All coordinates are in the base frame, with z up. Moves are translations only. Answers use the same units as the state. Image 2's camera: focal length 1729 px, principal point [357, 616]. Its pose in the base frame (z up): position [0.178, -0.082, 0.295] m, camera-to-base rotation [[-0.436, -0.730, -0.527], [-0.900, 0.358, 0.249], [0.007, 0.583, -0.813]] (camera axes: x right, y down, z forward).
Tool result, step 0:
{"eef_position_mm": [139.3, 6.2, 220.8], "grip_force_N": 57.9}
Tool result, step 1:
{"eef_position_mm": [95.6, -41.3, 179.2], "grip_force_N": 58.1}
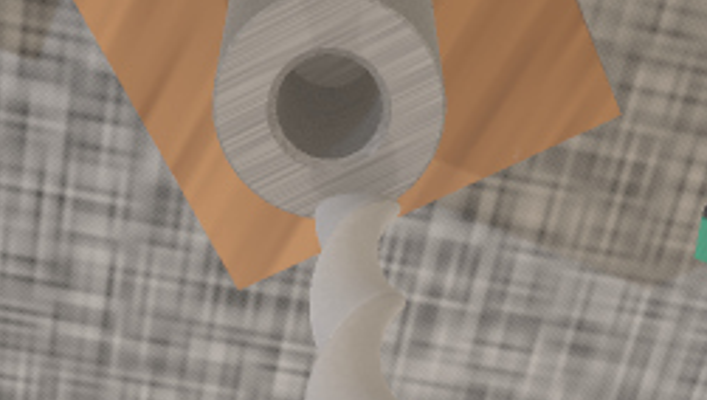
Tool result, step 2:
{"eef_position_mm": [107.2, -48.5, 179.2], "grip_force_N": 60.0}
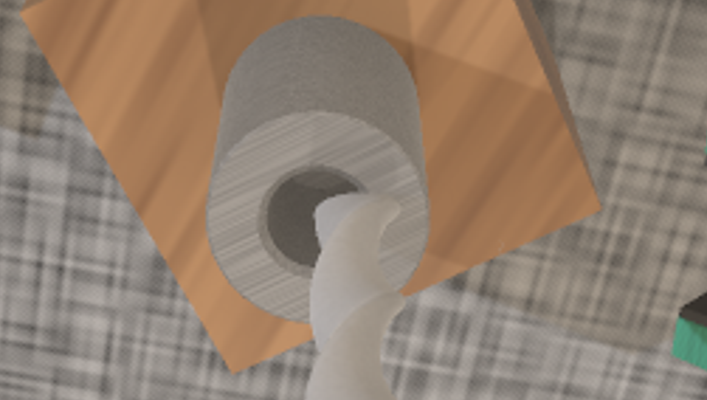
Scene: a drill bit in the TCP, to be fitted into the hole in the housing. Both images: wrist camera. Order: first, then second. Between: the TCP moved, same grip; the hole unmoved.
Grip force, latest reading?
60.0 N
